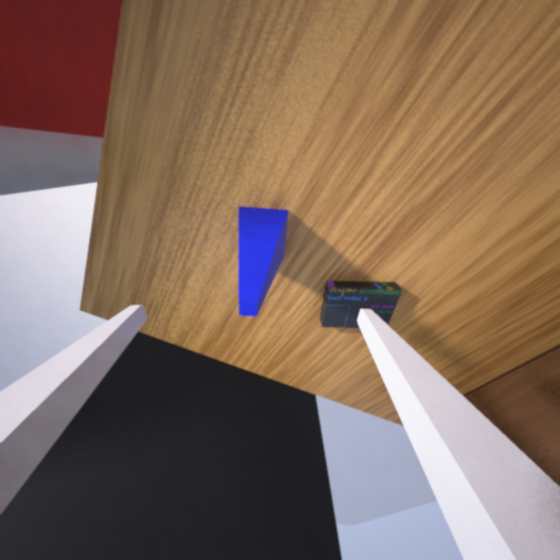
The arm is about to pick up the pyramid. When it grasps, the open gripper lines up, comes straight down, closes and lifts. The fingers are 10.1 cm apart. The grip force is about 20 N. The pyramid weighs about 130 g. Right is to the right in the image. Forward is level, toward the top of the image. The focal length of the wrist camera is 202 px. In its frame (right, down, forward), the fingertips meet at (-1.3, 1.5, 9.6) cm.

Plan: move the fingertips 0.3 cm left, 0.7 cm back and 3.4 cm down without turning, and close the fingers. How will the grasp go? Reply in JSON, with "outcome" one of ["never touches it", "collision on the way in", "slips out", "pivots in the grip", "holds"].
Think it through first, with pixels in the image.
Open fingertips: (174, 284) and (333, 287)
Their height above the table: 10.7 cm
Way in: clear.
The fingers overlap it by 2.3 cm from their tips.
Width at the pads: 1.7 cm
Once gripped, the pads press on it about 10° from head-on.
Weight: about 130 g
Center of mass: (260, 246), 0.1 cm horizontally from the middle of where it's gripped
The pads can hold that.
Answer: {"outcome": "holds"}
